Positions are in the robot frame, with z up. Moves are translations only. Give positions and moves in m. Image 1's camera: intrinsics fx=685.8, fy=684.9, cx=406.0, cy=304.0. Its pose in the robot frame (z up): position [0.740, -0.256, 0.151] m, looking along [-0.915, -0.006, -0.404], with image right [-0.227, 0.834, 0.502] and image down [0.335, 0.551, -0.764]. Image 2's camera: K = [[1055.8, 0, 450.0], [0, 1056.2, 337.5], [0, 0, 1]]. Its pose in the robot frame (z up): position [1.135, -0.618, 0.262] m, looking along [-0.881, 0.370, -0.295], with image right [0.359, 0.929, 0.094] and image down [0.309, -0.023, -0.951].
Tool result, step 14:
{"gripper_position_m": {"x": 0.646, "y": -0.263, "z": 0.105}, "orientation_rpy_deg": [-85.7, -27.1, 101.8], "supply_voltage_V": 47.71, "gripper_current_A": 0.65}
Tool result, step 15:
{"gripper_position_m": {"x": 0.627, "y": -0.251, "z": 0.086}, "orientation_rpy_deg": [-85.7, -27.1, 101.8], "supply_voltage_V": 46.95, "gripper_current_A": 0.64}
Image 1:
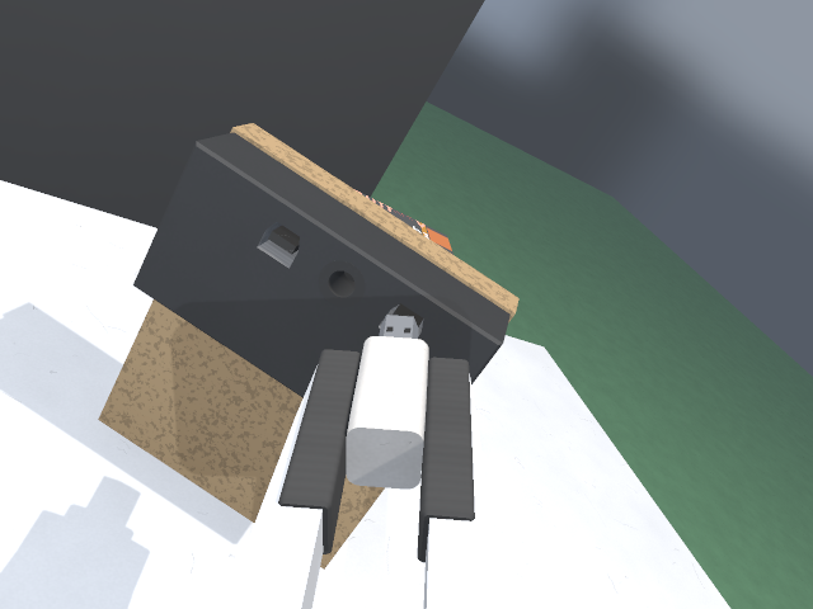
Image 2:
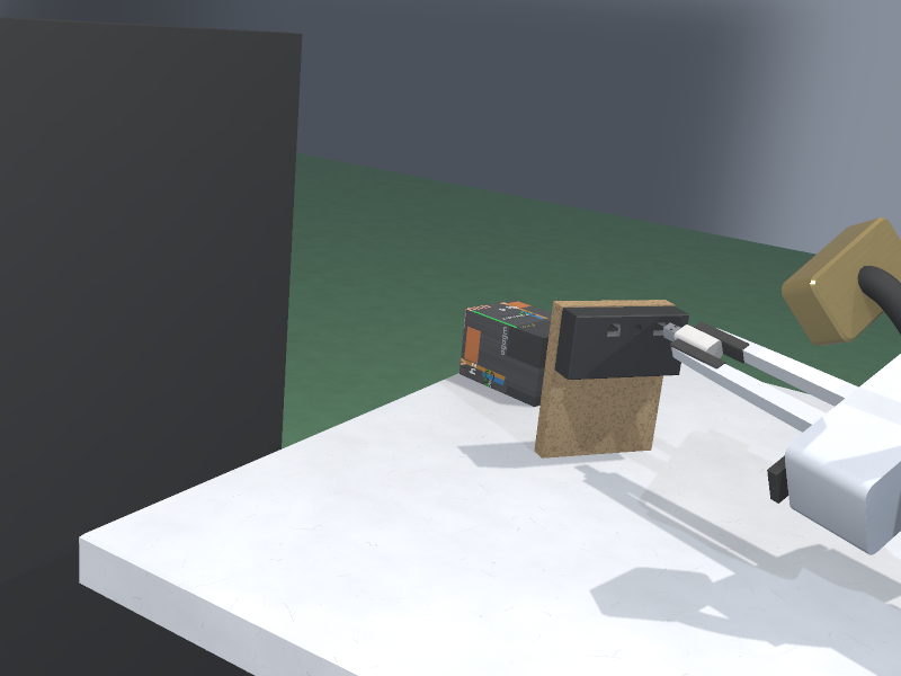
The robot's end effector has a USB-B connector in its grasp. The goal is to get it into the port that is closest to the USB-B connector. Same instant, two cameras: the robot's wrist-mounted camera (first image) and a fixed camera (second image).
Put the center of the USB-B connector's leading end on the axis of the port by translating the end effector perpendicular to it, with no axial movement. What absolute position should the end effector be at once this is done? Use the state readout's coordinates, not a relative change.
{"x": 0.627, "y": -0.251, "z": 0.084}
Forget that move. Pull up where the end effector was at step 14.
{"x": 0.646, "y": -0.263, "z": 0.105}
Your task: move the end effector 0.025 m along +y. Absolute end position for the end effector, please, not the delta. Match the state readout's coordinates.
{"x": 0.627, "y": -0.226, "z": 0.086}
